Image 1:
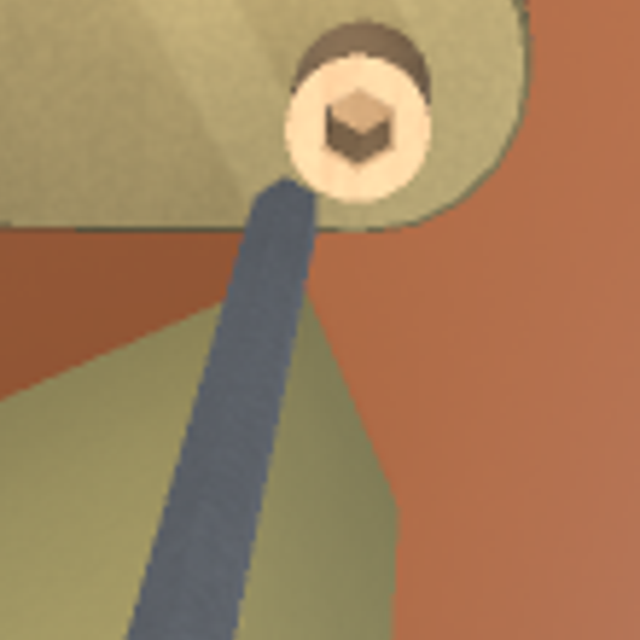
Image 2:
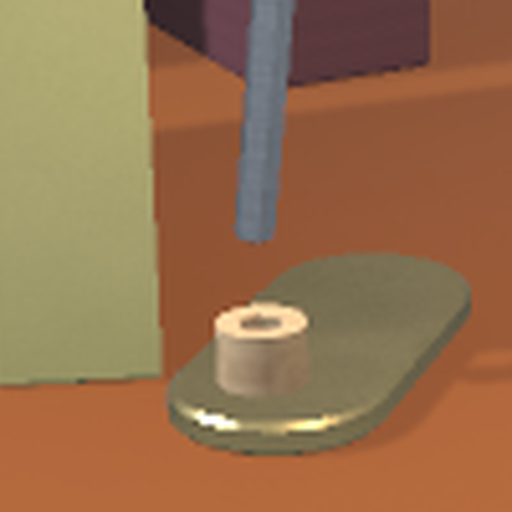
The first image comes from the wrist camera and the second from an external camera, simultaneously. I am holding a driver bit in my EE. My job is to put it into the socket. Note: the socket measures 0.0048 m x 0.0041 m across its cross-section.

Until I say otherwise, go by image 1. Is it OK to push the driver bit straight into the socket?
No. Swing the driver bit's back end 7° to the far side, pivoting on its tip. Roll it 2° clockwise, as seen from its back end. Move the driver bit 3.7 mm right and 2.6 mm to the near side. Then guide it straight in.
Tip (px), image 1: (285, 212)
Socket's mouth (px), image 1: (357, 128)
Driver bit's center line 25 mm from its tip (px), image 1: (247, 367)
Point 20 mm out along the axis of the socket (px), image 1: (340, 272)
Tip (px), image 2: (253, 236)
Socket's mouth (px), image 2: (261, 321)
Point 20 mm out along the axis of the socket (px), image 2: (254, 132)
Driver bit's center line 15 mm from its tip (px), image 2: (265, 97)
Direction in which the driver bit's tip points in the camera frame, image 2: [-0.07, 0.93, 0.35]
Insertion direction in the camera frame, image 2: [0.04, 0.95, 0.31]
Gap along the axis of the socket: 7.5 mm
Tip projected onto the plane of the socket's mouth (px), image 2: (256, 305)
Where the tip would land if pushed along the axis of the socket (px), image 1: (295, 161)
